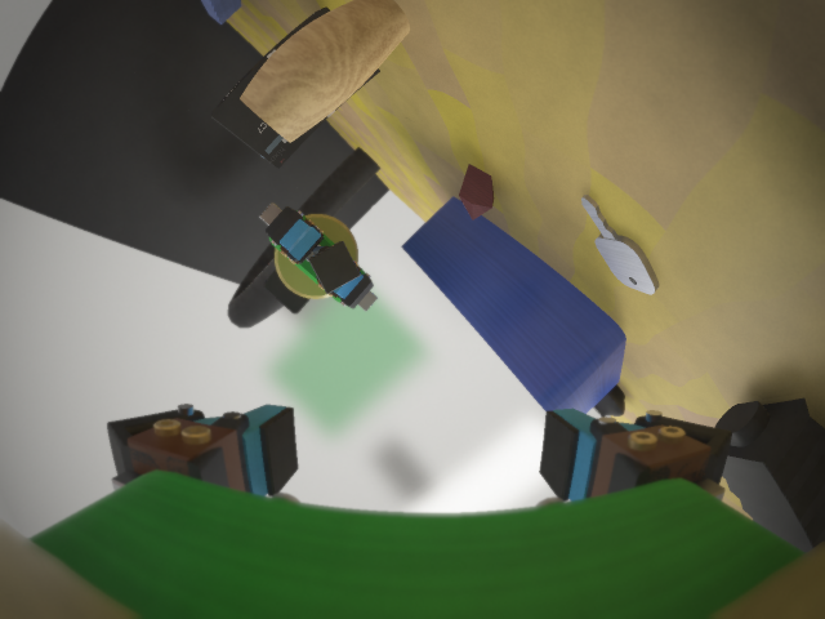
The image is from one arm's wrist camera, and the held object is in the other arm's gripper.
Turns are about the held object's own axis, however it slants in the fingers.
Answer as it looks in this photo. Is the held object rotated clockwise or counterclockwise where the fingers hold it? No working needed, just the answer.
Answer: clockwise
